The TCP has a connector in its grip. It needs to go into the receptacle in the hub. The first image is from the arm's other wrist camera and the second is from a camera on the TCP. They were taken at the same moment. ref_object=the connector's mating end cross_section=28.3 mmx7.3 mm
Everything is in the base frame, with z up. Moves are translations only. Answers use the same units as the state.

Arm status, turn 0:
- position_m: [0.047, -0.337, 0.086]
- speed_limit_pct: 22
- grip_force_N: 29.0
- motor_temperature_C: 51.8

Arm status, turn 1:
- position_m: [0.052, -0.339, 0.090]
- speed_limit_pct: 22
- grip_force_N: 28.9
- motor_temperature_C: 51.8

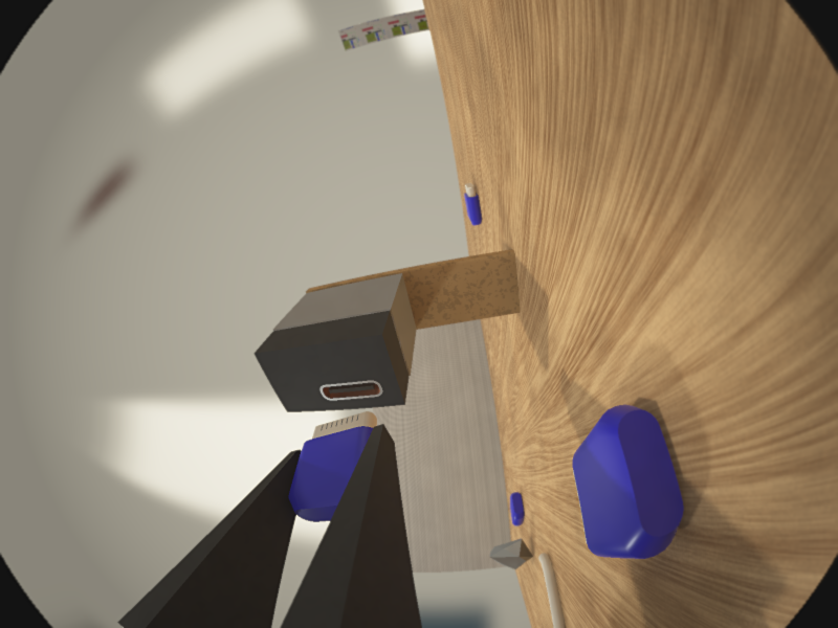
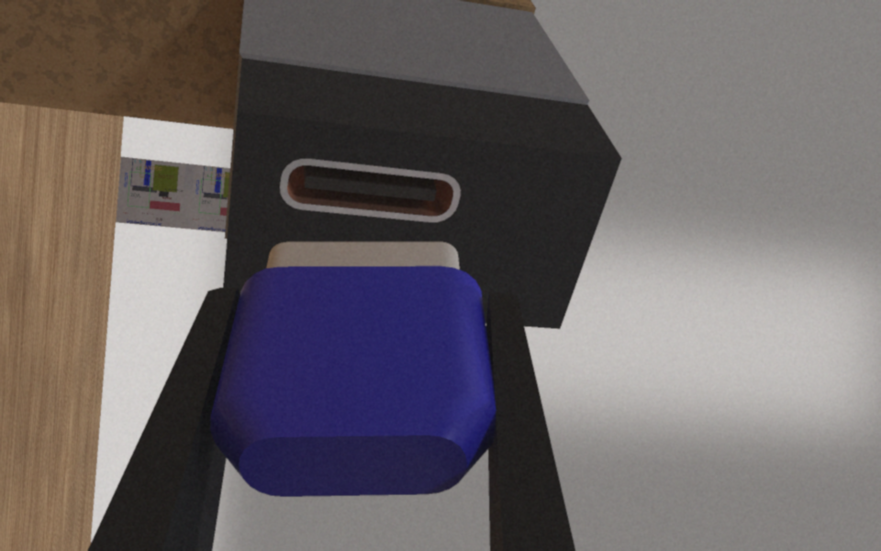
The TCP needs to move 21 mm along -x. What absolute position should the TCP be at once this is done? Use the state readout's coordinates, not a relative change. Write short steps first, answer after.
Now at [0.052, -0.339, 0.090]
Move by [-0.021, 0.000, 0.000]
x: 0.052 - 0.021 = 0.031
y: -0.339 + 0.000 = -0.339
z: 0.090 + 0.000 = 0.090
Answer: [0.031, -0.339, 0.090]
